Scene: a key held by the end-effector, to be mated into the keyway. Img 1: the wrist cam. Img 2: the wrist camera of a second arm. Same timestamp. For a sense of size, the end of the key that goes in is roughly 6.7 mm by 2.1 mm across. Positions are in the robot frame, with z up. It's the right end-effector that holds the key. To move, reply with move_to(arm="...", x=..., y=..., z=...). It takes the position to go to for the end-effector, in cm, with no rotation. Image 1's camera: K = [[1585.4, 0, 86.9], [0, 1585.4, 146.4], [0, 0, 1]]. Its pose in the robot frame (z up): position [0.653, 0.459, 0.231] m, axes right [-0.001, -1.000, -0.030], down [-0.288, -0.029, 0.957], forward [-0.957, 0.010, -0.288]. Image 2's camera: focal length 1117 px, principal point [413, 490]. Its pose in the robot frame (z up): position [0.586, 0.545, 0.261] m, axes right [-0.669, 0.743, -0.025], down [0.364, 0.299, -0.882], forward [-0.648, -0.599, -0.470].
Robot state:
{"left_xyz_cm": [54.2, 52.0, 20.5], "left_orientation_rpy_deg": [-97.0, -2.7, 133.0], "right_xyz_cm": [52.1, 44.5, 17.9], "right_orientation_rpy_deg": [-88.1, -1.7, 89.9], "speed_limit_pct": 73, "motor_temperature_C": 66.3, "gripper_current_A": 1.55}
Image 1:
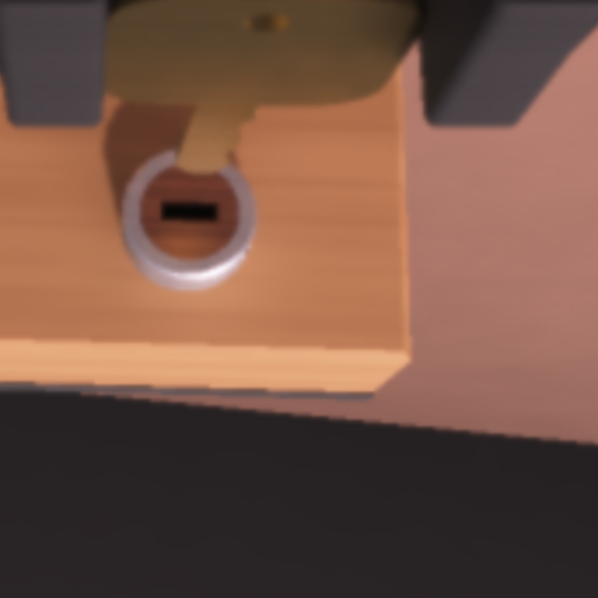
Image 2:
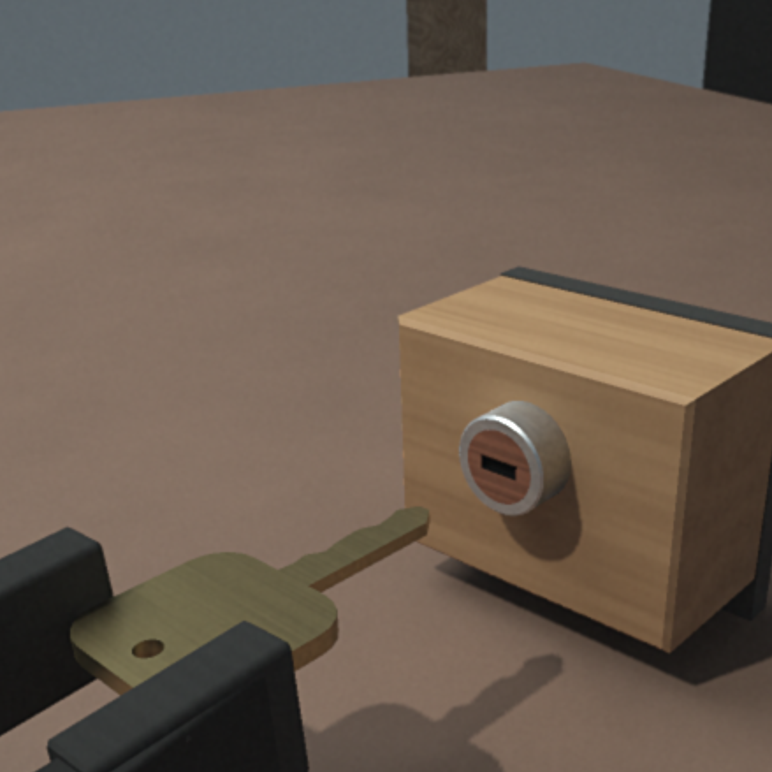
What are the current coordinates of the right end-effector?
[52.1, 44.5, 17.9]

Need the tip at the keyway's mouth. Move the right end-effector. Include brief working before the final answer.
Now at [52.1, 44.5, 17.9]
Move by [-1.7, 0.0, 0.1]
x: 52.1 - 1.7 = 50.4
y: 44.5 + 0.0 = 44.5
z: 17.9 + 0.1 = 18.0
Final answer: move_to(arm="right", x=50.4, y=44.5, z=18.0)
